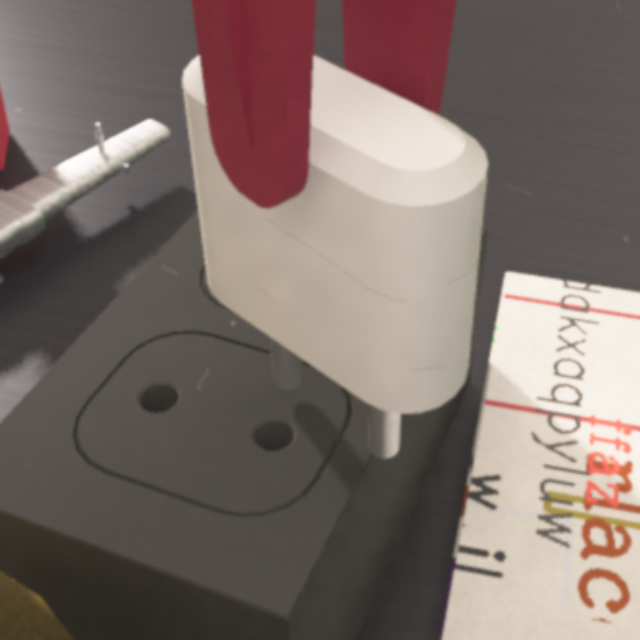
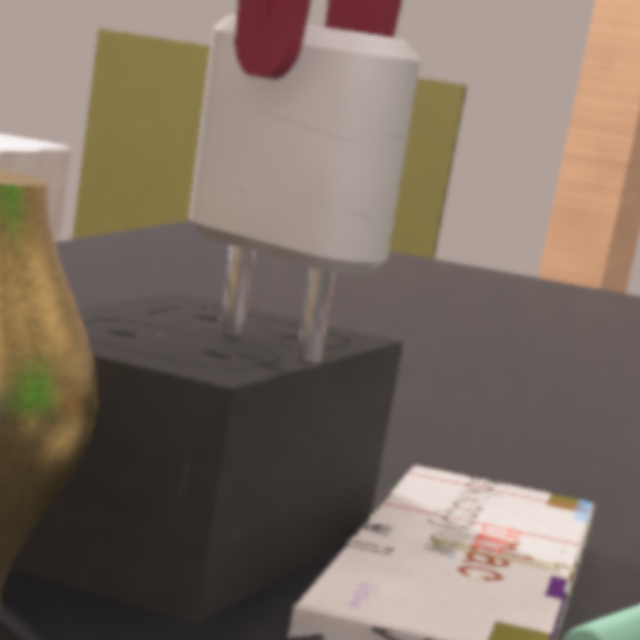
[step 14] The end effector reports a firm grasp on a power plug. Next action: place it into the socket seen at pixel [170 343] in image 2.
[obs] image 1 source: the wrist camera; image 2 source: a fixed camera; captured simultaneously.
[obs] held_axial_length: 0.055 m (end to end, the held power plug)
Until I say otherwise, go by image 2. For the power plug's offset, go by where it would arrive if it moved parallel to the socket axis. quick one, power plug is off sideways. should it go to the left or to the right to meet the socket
to the left

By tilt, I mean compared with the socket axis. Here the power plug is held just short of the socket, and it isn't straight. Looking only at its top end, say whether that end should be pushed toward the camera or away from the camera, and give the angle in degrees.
Away from the camera, 2.2°

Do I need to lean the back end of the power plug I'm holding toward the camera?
No.

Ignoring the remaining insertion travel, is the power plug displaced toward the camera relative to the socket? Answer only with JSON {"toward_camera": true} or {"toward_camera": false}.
{"toward_camera": true}

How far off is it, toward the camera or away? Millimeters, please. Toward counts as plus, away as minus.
+2 mm
